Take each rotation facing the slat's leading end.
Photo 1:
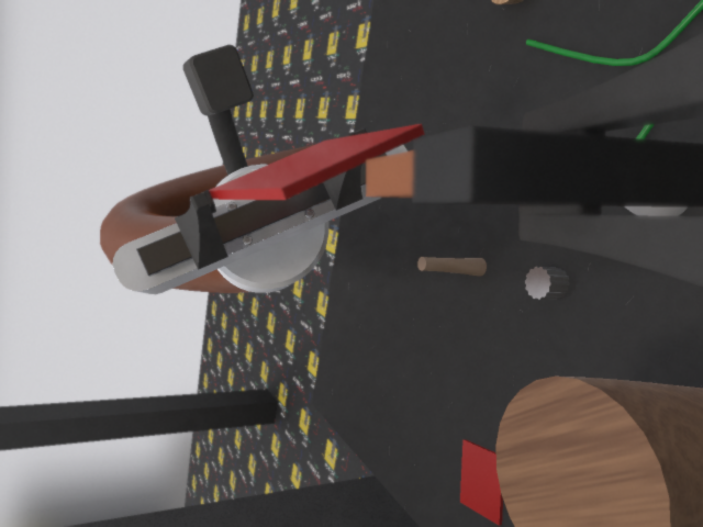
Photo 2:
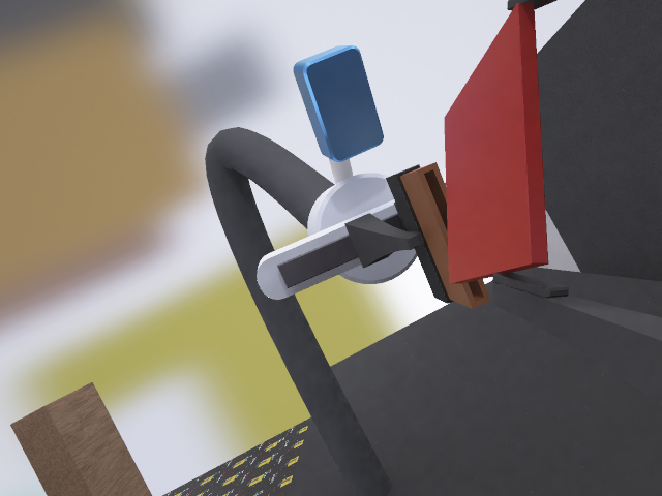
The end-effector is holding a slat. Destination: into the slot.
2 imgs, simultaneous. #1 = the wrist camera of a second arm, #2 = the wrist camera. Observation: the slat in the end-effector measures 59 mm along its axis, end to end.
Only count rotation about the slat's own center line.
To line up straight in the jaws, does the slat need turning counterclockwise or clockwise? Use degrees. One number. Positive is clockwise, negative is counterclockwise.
0
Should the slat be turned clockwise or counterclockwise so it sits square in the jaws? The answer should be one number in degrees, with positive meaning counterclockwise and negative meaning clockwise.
0
